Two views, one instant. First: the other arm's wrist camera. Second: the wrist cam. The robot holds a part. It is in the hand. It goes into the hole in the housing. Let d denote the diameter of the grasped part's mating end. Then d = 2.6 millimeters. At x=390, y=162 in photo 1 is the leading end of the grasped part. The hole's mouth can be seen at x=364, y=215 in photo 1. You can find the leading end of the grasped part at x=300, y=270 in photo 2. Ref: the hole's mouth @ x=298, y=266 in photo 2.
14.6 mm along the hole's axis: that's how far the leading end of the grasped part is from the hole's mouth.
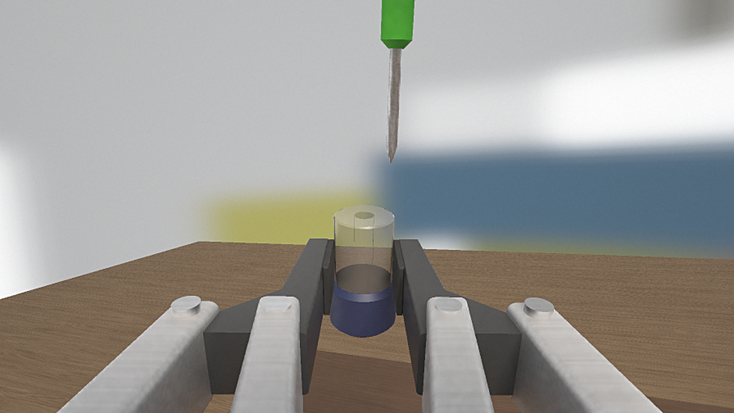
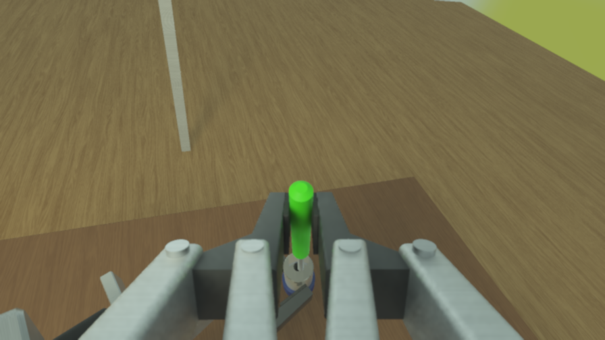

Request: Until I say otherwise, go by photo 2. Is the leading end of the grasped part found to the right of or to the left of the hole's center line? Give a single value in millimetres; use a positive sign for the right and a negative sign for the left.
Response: 1.1
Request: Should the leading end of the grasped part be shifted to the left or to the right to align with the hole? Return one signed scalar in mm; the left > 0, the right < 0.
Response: 1.1
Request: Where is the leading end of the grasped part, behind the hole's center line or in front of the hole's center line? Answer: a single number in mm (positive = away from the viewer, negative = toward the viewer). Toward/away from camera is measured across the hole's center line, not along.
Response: -6.8
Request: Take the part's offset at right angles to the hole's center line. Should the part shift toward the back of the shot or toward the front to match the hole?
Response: Toward the back
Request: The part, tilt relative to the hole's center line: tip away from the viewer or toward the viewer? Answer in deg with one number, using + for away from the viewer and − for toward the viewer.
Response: 0
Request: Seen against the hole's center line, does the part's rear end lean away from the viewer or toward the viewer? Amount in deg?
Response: 0 degrees
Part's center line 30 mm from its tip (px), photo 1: x=397, y=21
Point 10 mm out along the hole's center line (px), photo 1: x=364, y=177
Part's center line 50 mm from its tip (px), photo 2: x=301, y=226
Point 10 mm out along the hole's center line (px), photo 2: x=298, y=259
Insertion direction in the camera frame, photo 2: [0.00, 0.57, 0.82]
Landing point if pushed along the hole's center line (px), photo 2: x=300, y=279
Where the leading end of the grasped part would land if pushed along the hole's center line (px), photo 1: x=388, y=220
